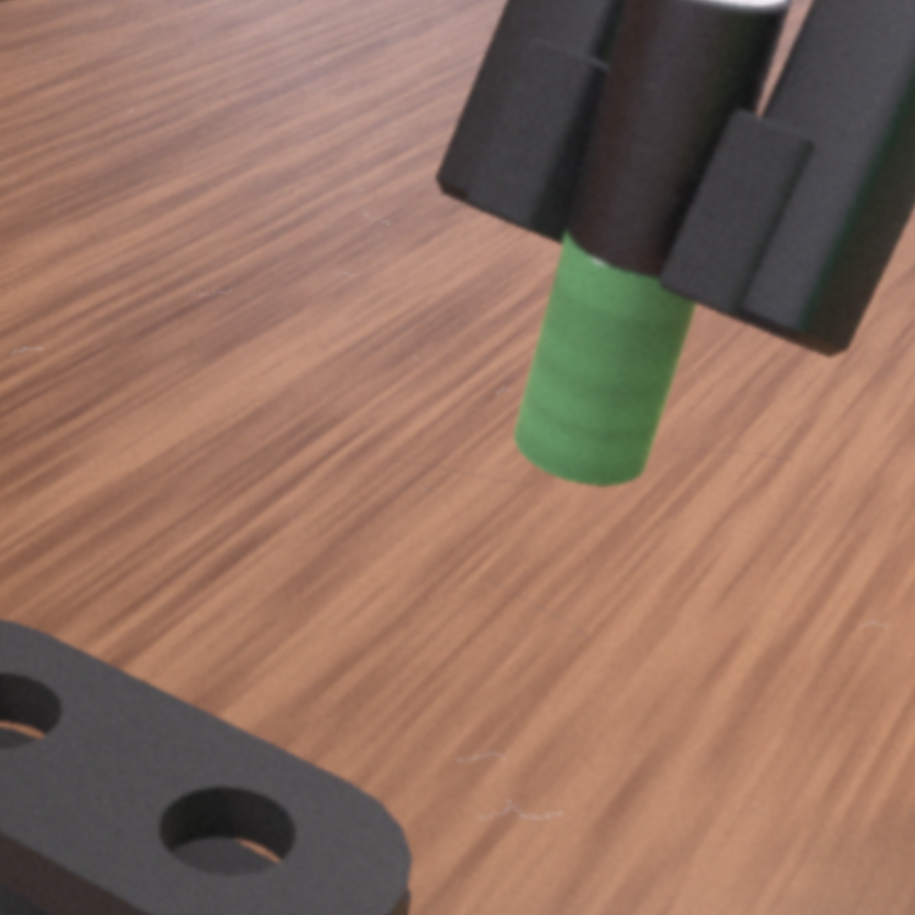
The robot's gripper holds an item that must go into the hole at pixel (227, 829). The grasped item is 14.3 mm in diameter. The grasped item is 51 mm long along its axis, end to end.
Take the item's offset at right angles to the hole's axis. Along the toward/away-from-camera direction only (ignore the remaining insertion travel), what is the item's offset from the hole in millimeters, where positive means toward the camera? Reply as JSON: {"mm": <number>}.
{"mm": -21.1}

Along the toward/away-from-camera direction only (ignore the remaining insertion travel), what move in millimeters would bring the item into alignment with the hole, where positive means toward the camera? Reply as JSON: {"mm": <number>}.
{"mm": 21.1}

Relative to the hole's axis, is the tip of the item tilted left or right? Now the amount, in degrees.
left, 5°

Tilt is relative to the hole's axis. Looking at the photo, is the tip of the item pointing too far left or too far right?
It's pointing too far left.

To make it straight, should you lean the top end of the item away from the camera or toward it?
away

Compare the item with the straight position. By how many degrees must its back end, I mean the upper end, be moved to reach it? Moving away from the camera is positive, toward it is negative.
+3°

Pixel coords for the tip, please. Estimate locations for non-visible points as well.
(579, 451)

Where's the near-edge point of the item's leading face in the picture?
(578, 486)

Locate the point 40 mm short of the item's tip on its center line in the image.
(684, 85)

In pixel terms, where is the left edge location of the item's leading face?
(512, 437)

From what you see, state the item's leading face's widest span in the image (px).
137 px

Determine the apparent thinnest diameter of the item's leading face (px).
67 px

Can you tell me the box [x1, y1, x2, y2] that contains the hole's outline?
[158, 786, 296, 875]

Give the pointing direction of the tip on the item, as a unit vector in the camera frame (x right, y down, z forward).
[-0.17, 0.79, 0.59]

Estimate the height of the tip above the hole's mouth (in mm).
39.7 mm

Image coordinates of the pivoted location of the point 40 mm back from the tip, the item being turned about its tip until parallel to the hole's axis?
(649, 71)

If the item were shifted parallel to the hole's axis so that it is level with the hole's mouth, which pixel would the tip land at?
(522, 753)

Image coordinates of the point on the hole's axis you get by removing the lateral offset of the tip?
(253, 507)

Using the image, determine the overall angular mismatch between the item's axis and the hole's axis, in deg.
6°
